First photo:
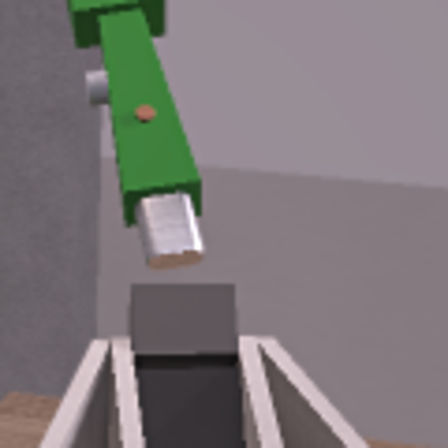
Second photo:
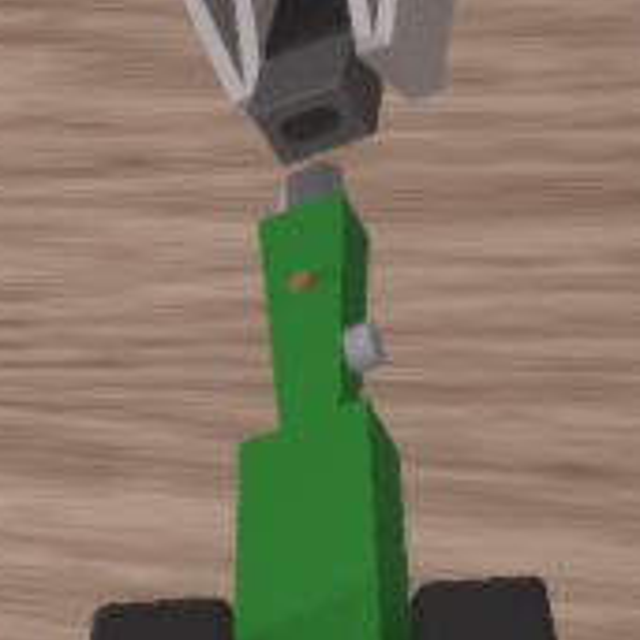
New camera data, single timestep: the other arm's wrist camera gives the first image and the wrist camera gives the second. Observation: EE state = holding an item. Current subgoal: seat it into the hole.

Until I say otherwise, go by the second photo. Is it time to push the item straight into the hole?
No. Tilt the item's tail end 8° left and 3° away from the camera, pivoting on its tip. Roll it 4° counterclockwise, as seen from its tail end. Shift the item 1.1 mm left and 1.3 mm towards the camera. Then push it straight in.
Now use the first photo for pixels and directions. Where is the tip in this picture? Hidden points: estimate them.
(175, 260)
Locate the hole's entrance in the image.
(180, 300)
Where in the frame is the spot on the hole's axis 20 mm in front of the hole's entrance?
(171, 138)
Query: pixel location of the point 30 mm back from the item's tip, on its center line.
(124, 41)
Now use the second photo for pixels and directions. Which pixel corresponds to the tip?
(312, 179)
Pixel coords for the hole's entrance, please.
(311, 125)
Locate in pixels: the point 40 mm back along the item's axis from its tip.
(321, 524)
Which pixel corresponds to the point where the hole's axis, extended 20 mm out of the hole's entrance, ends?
(280, 272)
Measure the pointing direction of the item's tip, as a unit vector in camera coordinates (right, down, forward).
[-0.11, -0.49, 0.86]
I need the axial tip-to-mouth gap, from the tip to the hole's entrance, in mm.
5.9 mm
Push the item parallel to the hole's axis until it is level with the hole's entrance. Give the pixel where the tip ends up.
(321, 138)
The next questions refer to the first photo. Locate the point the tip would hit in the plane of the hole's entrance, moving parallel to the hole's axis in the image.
(178, 310)
